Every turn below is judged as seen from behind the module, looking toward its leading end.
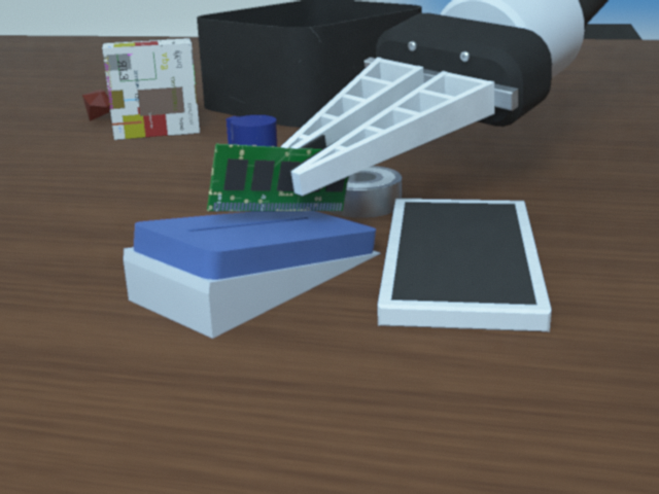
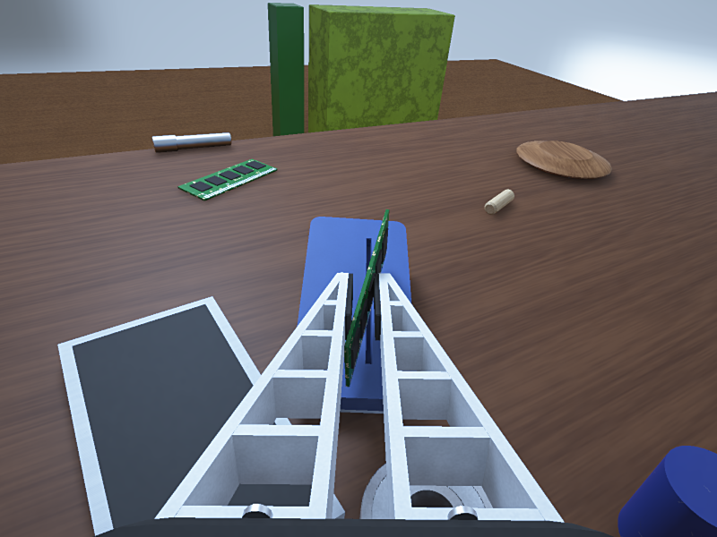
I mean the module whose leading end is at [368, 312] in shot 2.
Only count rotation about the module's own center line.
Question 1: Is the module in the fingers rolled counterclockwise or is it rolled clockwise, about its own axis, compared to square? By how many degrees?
12.6° clockwise
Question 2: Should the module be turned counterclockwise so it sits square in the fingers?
Yes
